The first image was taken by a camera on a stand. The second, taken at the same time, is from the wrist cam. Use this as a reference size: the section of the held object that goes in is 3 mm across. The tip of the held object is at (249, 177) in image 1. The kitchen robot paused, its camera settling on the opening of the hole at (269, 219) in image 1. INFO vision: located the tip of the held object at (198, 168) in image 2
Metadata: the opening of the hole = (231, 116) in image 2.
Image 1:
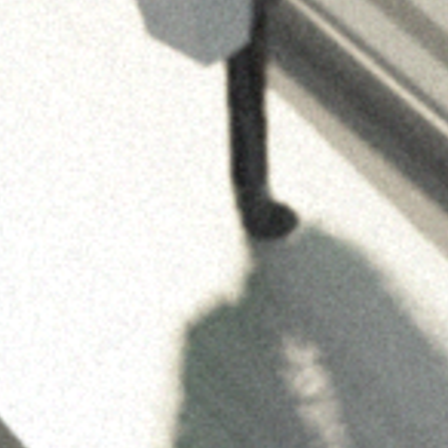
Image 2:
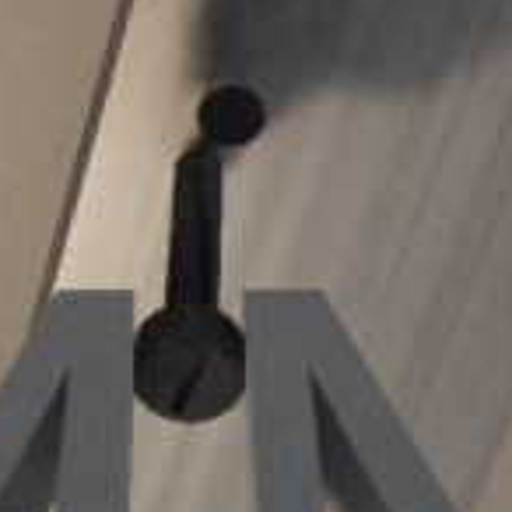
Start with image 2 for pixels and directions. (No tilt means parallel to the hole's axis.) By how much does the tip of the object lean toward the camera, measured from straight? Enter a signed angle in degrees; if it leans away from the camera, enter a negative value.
5°

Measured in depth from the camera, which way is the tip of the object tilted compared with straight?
Toward the camera

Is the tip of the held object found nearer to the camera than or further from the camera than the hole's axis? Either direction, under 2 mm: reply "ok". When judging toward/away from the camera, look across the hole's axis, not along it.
Further

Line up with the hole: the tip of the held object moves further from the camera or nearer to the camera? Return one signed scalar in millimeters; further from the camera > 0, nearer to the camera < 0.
-3
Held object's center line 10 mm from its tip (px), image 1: (245, 57)
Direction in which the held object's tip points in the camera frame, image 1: [0.01, 0.81, 0.59]
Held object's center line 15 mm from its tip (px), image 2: (190, 339)
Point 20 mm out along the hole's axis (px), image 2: (240, 319)
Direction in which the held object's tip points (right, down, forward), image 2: [0.03, -0.49, 0.87]
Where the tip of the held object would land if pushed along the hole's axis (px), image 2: (198, 165)
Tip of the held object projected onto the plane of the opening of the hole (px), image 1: (249, 181)

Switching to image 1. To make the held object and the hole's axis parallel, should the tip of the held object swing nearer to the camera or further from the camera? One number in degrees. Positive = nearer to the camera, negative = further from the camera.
-5

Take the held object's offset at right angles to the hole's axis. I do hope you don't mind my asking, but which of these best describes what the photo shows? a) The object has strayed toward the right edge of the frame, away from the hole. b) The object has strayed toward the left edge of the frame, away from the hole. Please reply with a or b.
b

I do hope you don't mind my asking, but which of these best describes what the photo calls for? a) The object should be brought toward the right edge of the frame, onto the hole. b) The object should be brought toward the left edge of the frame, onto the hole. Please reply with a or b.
a
